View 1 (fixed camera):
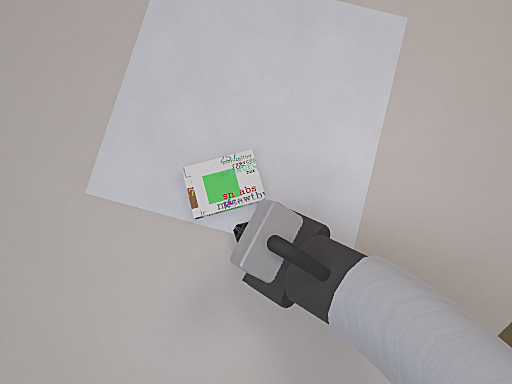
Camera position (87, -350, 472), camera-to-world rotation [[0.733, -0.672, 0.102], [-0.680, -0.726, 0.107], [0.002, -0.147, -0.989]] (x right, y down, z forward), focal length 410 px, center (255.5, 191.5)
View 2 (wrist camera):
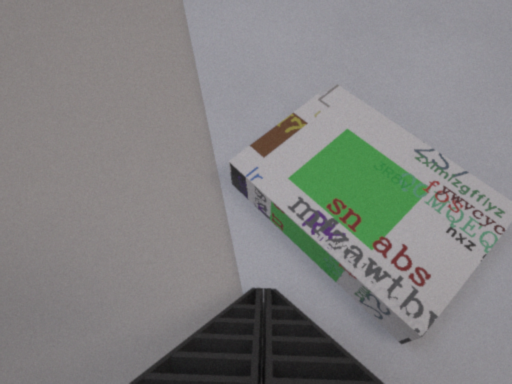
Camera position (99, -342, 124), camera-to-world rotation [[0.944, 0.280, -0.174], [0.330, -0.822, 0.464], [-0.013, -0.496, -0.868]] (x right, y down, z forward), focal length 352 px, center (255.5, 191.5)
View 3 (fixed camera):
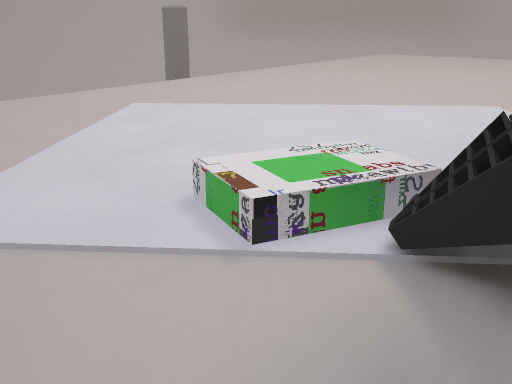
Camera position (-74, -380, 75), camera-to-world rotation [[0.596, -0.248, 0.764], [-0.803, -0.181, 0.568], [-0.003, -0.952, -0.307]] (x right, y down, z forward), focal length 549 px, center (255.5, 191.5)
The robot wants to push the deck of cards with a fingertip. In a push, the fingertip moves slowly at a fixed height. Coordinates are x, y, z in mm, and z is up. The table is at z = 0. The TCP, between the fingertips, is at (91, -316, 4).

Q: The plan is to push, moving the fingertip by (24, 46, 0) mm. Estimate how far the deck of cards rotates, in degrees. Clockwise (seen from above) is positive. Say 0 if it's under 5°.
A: 0

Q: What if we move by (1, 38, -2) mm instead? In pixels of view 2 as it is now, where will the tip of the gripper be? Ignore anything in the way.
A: (298, 205)

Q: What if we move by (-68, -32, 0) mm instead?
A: (33, 323)
